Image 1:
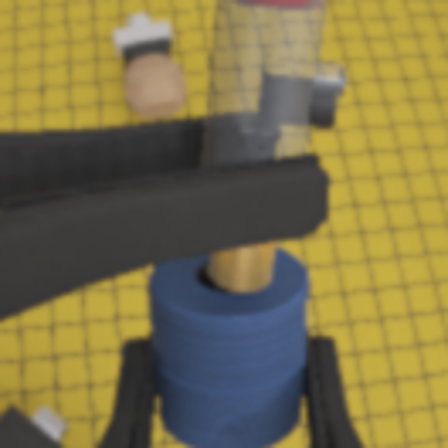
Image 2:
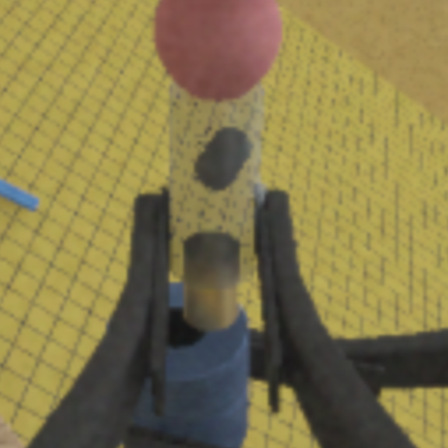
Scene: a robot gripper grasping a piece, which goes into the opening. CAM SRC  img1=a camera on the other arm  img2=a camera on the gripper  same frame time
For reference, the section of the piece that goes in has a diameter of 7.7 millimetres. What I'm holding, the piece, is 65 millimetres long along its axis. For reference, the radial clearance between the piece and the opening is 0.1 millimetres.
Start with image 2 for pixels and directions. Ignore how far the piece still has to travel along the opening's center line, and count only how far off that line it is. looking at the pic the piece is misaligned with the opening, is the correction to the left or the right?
to the left

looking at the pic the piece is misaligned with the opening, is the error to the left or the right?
to the right

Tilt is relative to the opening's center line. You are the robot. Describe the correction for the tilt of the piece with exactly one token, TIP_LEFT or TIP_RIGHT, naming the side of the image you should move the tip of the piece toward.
TIP_RIGHT

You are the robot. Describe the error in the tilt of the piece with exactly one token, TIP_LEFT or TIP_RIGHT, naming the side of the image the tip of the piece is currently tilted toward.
TIP_LEFT

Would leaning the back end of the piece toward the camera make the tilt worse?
No
